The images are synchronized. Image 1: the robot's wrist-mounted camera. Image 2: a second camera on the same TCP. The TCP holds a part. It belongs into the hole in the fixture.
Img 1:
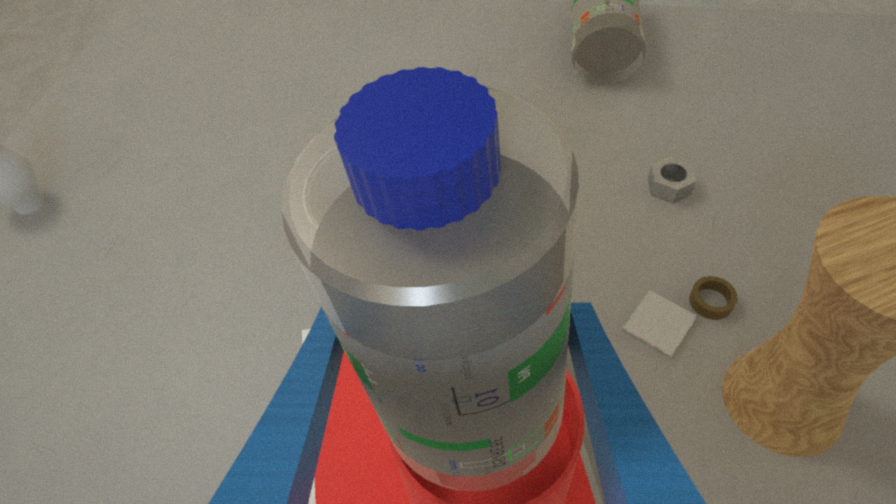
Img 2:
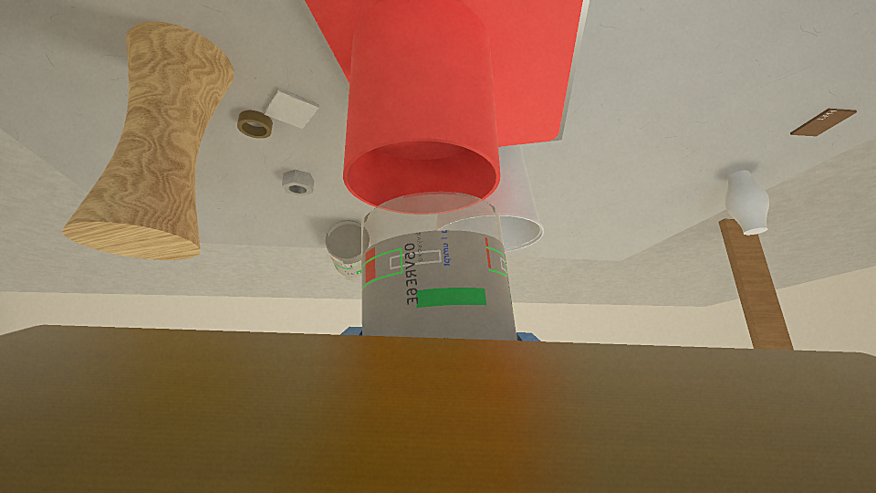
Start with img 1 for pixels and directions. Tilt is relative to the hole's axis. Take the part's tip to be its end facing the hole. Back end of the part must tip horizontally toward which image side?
Right
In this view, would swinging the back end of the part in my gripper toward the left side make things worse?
Yes
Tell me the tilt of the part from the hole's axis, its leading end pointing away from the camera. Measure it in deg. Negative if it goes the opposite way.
0.2
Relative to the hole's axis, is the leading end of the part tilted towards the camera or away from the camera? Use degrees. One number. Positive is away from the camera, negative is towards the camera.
0.2
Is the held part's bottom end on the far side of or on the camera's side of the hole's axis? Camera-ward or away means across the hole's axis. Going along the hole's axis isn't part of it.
camera's side
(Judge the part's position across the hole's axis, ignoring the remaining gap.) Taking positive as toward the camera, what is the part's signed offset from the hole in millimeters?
+4.2 mm
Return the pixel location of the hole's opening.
(484, 413)
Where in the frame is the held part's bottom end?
(473, 402)
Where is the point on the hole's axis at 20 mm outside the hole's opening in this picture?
(483, 386)
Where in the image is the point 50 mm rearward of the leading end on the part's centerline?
(455, 313)
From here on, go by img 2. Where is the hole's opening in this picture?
(422, 183)
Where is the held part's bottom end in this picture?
(430, 220)
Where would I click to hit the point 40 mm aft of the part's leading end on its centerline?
(438, 326)
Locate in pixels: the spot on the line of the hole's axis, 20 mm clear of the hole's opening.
(422, 228)
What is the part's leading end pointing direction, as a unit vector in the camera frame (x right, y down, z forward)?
[-0.07, -0.93, 0.35]
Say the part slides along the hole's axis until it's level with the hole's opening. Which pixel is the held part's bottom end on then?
(430, 177)
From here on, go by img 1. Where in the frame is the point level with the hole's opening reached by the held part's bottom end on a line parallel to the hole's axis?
(474, 426)
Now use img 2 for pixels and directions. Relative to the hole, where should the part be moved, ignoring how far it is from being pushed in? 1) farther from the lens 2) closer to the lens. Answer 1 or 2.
1
